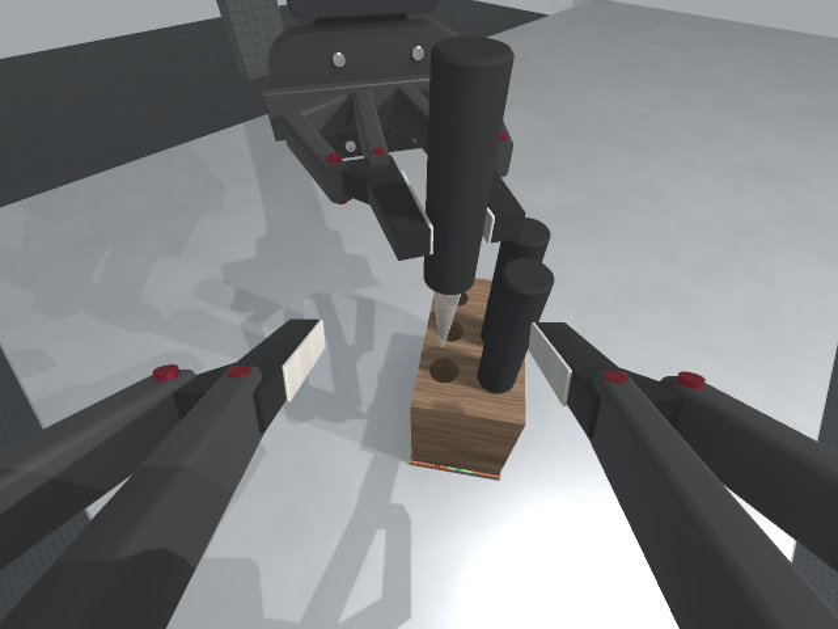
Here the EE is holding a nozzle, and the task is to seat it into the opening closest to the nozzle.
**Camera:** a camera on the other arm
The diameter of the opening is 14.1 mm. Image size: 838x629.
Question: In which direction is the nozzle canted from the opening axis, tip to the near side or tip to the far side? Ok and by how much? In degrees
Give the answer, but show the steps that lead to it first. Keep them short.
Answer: If it were straight, the nozzle would be seen about 36° from end-on
It's seen about 37° from end-on
Its top leans 37 - 36 = 1° to the far side, so its tip points to the near side
Final answer: 1° to the near side
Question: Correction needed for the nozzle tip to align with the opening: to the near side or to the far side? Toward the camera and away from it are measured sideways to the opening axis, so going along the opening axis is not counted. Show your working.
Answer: Tip at (441, 345), opening at (444, 370)
Gap along the axis ≈ 23.1 mm
Pushed straight in, it lands at (439, 373)
Its miss has a component of 4.0 px to the near side
Scale that way ≈ 1.78 px/mm
Offset = 4.0 / 1.78 = 2.2 mm
Final answer: Far side
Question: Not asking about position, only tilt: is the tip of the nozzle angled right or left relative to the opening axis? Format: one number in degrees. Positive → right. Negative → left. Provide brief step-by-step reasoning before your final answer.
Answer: Tip at (441, 345)
50 mm back along its center line: (451, 253)
If it were straight, that would be at (450, 253)
The difference has a component of 1.4 px right
At about 3.08 px/mm, that's 1.4 / 3.08 = 0.5 mm
Its top leans asin(0.5 / 50) = 1° that way, so its tip points left
Final answer: -1
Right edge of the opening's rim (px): (458, 371)
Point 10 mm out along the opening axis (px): (445, 358)
